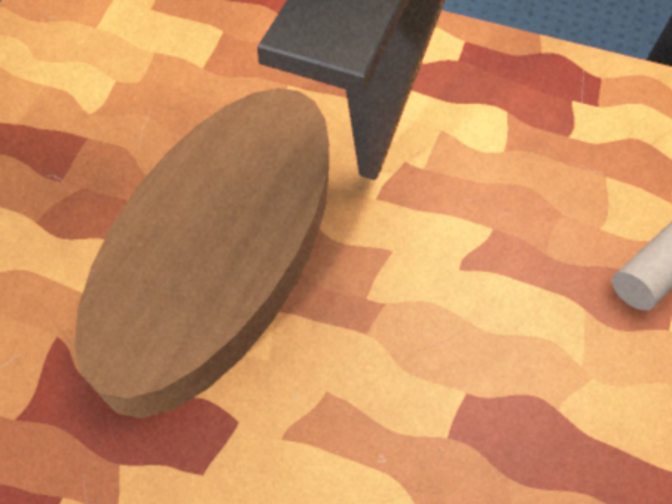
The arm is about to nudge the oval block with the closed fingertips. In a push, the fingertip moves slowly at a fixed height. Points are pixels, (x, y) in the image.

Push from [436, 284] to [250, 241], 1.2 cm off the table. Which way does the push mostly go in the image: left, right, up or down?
left

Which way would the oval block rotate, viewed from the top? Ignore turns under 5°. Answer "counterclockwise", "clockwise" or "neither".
neither
